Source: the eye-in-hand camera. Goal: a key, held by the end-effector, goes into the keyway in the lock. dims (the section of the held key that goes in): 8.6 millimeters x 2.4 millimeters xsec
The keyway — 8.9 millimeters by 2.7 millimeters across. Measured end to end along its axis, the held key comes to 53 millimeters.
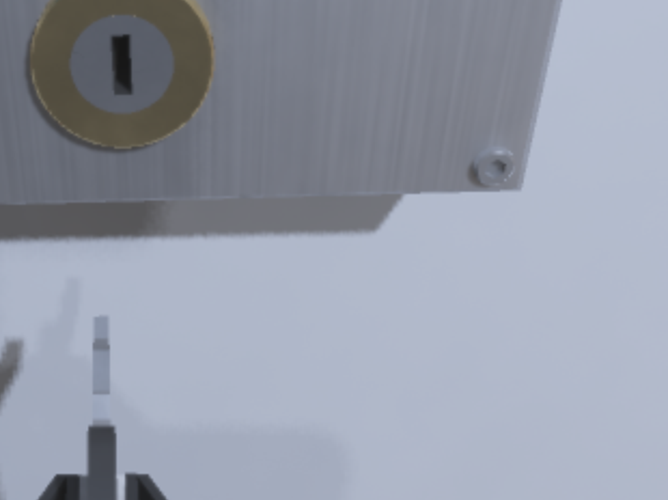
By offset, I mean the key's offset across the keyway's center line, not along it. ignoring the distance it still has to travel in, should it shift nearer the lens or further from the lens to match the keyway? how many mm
nearer the lens, 38.2 mm
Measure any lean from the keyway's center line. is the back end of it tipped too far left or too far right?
right
